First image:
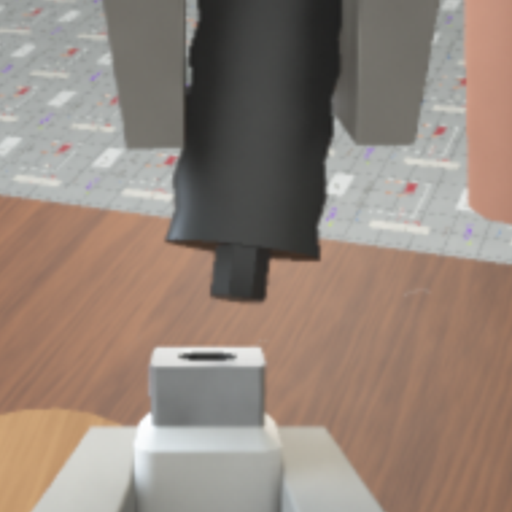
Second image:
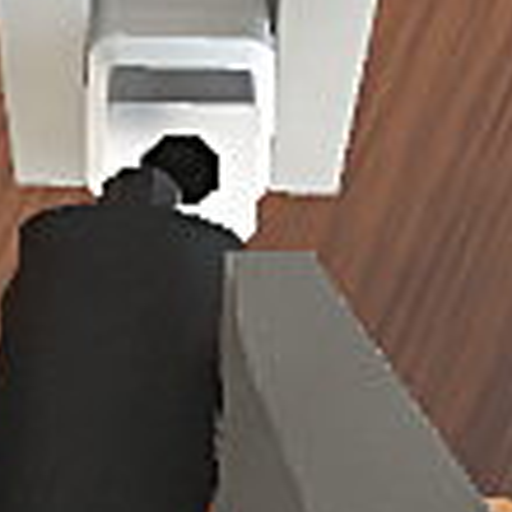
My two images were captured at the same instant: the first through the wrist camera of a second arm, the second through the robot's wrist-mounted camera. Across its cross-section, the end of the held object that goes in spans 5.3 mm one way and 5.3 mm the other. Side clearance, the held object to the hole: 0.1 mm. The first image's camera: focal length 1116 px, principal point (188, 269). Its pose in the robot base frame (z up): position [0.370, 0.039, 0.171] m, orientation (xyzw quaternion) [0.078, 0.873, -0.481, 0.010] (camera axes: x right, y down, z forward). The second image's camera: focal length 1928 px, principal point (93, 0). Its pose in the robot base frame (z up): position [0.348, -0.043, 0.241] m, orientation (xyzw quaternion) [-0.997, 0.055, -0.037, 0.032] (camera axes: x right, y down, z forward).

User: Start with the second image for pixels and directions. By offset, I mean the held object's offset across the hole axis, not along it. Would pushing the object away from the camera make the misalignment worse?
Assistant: No

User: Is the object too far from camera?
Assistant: No

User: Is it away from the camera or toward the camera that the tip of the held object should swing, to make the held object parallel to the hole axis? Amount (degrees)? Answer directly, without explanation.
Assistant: 12 deg away

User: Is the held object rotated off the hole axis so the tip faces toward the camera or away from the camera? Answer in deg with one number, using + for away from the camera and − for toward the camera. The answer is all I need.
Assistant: -12

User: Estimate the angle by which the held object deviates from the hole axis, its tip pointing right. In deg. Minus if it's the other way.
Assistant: 7

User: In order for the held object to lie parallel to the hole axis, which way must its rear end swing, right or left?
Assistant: right
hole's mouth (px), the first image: (207, 356)
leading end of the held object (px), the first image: (237, 299)
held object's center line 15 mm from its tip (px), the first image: (254, 148)
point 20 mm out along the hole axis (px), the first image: (207, 150)
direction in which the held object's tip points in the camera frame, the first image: [-0.12, 0.98, -0.13]
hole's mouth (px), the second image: (180, 171)
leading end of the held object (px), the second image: (141, 193)
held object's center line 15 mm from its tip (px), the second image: (110, 355)
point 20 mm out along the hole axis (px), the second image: (186, 328)
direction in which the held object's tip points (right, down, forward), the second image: [0.15, -0.59, 0.80]
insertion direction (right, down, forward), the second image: [0.02, -0.40, 0.91]
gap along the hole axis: 5.8 mm
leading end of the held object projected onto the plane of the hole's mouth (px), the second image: (141, 153)
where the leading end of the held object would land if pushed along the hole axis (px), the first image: (237, 358)
